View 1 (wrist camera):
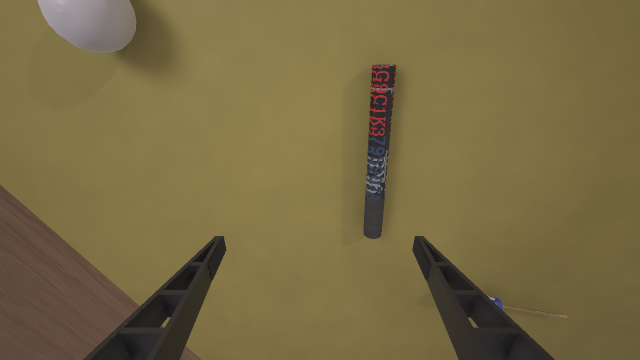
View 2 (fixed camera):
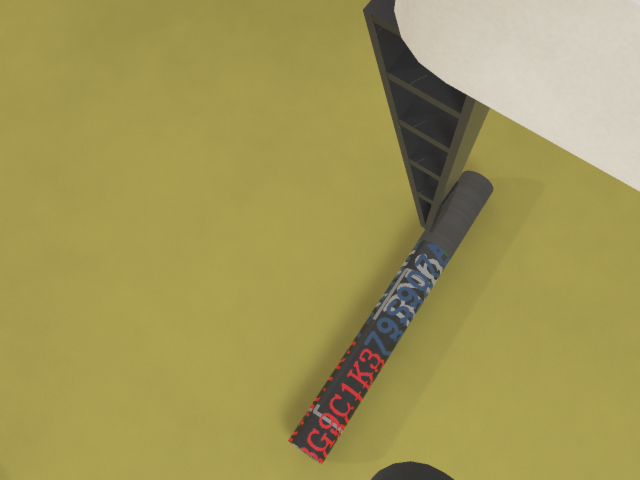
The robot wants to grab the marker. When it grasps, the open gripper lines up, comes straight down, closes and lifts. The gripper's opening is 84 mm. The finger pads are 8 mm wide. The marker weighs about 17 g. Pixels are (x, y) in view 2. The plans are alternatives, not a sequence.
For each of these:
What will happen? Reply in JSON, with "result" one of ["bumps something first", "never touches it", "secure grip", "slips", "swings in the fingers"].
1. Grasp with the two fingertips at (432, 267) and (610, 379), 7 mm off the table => {"result": "bumps something first"}
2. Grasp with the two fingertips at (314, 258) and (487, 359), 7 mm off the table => {"result": "secure grip"}
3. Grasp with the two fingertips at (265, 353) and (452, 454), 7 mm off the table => {"result": "secure grip"}
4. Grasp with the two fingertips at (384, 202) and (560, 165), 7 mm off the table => {"result": "slips"}
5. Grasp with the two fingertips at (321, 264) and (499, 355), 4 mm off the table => {"result": "secure grip"}
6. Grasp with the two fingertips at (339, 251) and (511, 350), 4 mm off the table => {"result": "secure grip"}
